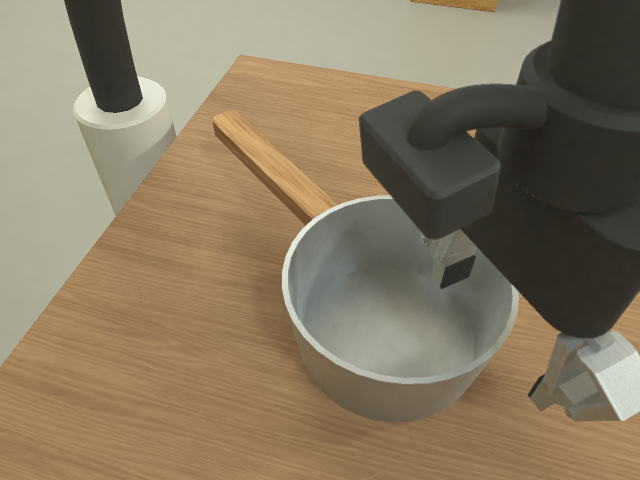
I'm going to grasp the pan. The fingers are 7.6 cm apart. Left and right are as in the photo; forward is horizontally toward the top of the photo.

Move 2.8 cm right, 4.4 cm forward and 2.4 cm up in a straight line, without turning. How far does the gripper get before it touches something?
All the way
